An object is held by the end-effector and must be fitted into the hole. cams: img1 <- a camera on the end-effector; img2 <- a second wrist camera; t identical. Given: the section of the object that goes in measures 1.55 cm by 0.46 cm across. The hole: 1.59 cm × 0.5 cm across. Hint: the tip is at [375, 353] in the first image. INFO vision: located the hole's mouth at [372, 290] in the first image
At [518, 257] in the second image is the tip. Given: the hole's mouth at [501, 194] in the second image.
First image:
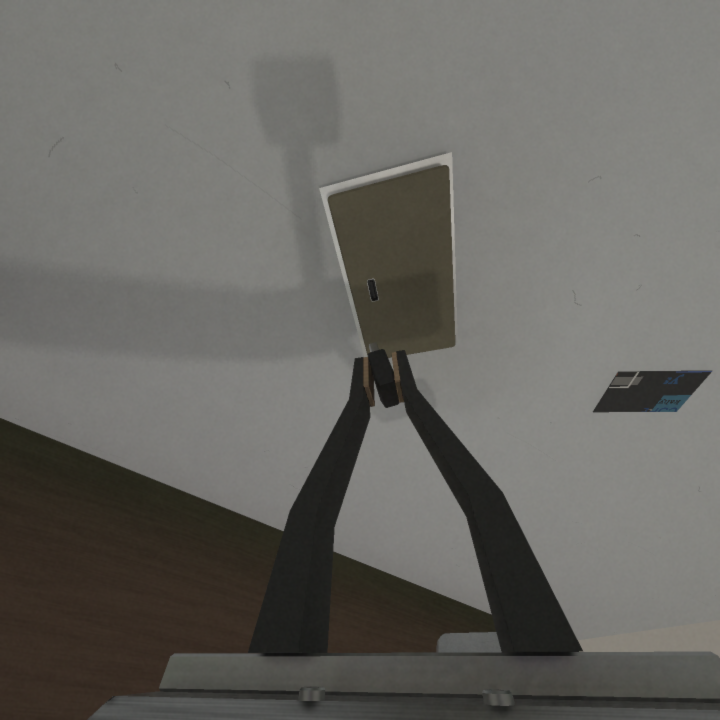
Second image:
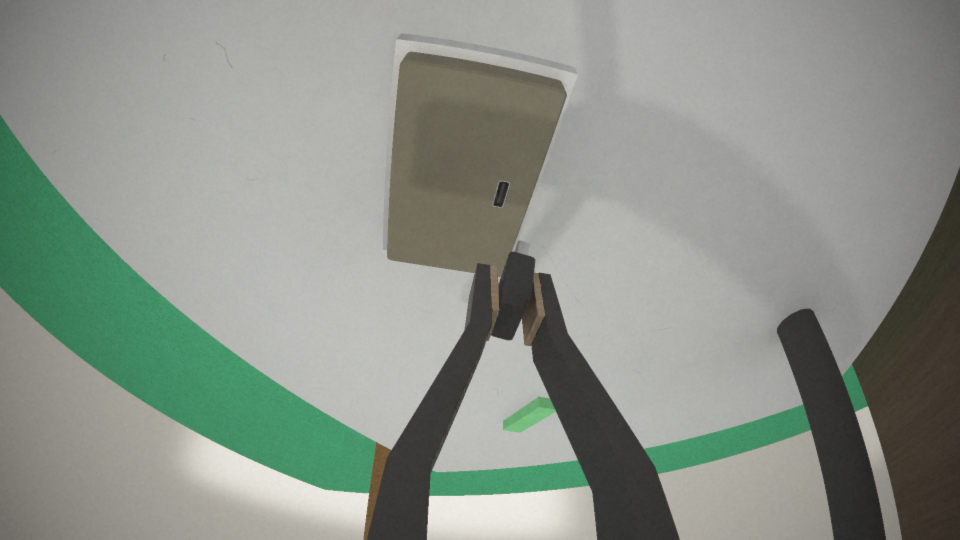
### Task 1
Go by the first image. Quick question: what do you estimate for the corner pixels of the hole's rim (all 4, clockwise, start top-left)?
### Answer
[367, 280], [374, 278], [378, 300], [371, 301]

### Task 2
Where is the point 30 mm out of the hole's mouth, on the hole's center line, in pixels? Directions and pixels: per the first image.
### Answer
[373, 307]

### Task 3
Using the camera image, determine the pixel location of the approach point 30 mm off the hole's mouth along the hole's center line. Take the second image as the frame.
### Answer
[501, 234]

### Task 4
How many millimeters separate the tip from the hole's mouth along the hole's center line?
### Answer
58 mm

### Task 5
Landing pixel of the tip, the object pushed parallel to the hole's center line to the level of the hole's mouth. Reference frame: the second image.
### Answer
[513, 170]

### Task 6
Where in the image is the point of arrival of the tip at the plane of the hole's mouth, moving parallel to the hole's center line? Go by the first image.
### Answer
[373, 310]

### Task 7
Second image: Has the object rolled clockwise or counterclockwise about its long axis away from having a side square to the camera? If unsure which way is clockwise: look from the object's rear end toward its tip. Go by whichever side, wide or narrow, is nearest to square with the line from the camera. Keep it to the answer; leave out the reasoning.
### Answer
Clockwise

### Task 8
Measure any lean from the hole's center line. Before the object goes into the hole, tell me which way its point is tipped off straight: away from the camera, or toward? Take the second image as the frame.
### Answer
Away

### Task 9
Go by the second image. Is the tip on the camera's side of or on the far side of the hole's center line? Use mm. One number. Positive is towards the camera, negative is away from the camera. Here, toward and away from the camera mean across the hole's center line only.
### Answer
+14

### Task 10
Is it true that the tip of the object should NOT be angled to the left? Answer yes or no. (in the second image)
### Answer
no

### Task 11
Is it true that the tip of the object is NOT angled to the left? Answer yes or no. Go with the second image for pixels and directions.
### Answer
yes

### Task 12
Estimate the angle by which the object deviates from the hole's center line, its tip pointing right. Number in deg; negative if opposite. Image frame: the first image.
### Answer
-11

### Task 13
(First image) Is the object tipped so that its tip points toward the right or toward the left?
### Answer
Its tip points toward the left.
